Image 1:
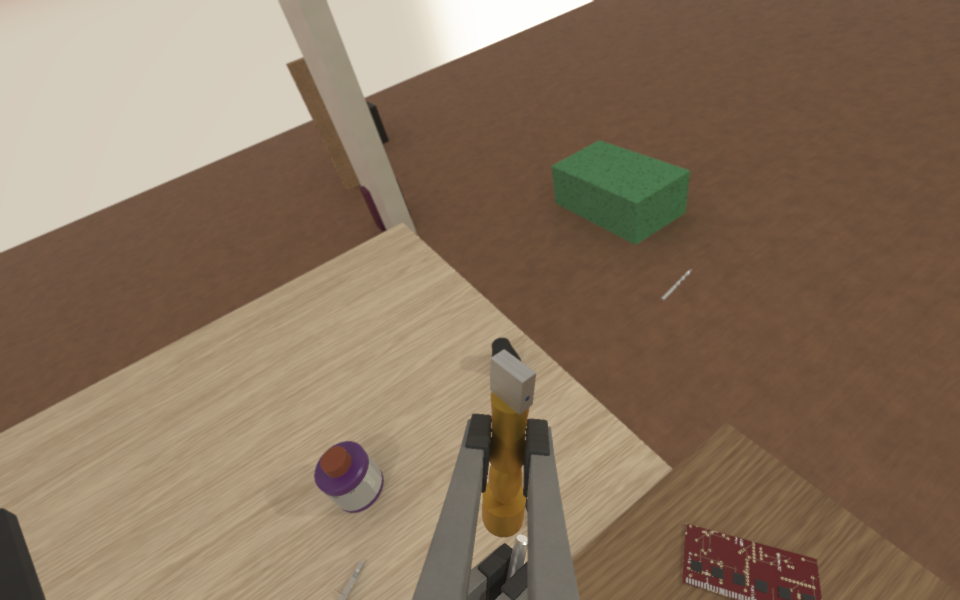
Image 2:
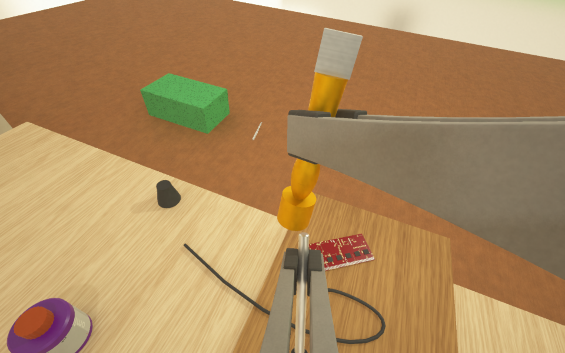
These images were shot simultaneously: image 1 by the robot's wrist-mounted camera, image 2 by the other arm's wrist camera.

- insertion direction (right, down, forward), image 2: [-0.03, 0.99, 0.12]
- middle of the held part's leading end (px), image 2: (293, 219)
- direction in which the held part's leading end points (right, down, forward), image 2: [-0.17, 0.82, 0.54]
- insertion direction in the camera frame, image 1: [-0.17, 0.97, 0.18]
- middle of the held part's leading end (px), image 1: (502, 516)
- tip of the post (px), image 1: (522, 538)
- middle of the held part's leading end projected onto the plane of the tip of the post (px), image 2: (292, 238)
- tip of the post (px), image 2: (304, 233)
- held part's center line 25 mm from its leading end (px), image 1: (505, 477)
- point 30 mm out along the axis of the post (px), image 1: (538, 464)
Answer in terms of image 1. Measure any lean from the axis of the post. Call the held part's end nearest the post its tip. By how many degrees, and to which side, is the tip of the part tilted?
3.1° to the right
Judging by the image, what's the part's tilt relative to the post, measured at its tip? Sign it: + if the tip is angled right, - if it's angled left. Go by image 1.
3.1°
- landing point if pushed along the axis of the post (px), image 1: (498, 538)
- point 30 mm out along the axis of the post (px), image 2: (306, 172)
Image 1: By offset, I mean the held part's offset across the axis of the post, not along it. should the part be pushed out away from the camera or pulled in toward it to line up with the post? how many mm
pushed out away from the camera, 4 mm
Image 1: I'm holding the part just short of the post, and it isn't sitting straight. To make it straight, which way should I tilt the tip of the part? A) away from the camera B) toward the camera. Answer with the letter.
B
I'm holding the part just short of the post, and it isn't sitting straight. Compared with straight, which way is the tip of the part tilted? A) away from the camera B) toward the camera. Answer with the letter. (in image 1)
A
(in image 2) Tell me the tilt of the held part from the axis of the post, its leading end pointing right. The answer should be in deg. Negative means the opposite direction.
-10.4
